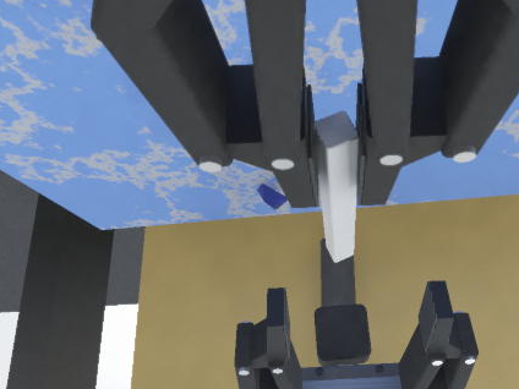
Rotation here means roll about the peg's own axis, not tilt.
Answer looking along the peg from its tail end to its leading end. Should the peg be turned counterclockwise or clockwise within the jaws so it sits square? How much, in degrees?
Clockwise, 23°
